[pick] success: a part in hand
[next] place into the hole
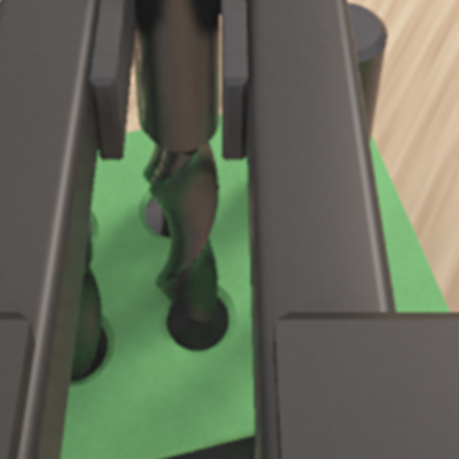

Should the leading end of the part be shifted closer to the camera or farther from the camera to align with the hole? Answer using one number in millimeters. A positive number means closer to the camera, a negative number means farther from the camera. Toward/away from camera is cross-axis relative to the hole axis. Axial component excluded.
2.4
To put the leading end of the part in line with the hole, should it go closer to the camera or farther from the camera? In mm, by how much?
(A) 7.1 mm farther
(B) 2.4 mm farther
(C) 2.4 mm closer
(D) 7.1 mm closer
C
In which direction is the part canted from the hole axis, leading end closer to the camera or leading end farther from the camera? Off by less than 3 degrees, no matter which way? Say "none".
none
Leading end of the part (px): (187, 299)
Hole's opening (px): (197, 316)
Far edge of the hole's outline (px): (196, 285)
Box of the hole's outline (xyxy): [165, 285, 229, 349]
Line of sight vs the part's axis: 27 degrees
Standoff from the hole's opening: 0.2 mm
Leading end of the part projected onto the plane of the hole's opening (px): (187, 299)
